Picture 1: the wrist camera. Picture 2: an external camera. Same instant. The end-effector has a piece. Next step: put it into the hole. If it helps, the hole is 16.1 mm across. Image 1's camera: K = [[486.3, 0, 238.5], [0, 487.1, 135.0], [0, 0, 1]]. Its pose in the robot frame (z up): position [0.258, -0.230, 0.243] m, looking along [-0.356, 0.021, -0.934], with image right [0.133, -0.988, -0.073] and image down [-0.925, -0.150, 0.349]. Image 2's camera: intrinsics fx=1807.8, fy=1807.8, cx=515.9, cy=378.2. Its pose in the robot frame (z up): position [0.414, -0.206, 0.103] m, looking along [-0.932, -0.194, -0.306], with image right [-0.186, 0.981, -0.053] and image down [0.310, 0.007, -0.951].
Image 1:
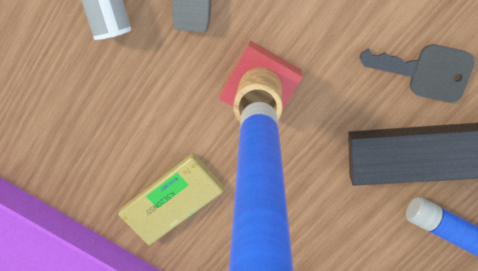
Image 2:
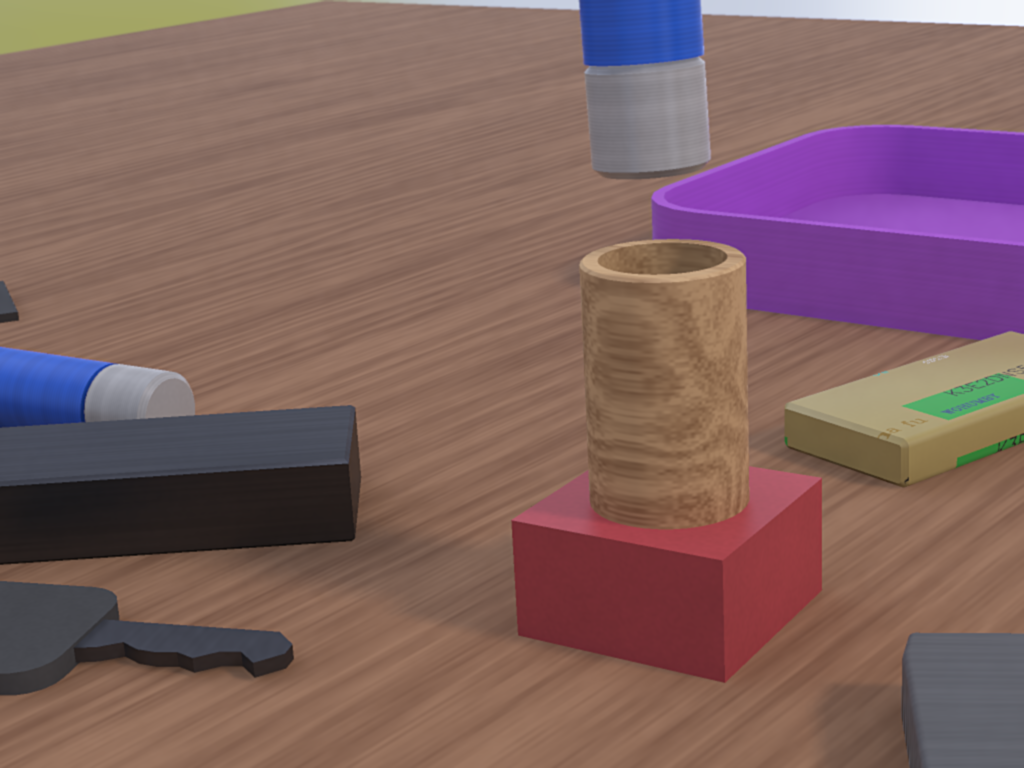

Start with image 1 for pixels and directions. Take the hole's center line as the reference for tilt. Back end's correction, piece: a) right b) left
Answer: b
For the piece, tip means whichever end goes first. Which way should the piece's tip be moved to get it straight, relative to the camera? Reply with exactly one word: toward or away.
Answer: away
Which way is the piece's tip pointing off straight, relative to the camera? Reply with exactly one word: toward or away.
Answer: toward
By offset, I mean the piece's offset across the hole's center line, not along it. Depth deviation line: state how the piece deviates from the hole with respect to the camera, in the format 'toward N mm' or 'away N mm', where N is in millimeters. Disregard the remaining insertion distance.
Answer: away 1 mm
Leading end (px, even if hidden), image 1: (259, 118)
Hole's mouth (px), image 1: (257, 107)
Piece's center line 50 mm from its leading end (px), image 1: (259, 179)
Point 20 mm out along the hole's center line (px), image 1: (255, 123)
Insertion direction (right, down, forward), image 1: [0.07, -0.35, 0.93]
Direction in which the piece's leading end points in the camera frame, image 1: [0.03, -0.40, 0.92]
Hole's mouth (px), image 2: (662, 258)
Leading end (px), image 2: (651, 170)
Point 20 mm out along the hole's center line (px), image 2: (657, 96)
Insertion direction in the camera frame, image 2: [0.05, 0.95, 0.31]
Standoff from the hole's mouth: 0.011 m
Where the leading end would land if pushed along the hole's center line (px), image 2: (654, 256)
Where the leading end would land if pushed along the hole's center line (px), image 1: (260, 110)
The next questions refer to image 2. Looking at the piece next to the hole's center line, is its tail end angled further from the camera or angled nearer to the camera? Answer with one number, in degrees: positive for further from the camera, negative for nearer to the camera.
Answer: 3
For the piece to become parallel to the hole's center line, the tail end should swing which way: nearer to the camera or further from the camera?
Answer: Nearer
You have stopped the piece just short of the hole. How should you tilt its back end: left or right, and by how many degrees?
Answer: Right, 2°
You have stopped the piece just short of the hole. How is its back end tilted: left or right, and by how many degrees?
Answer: Left, 2°
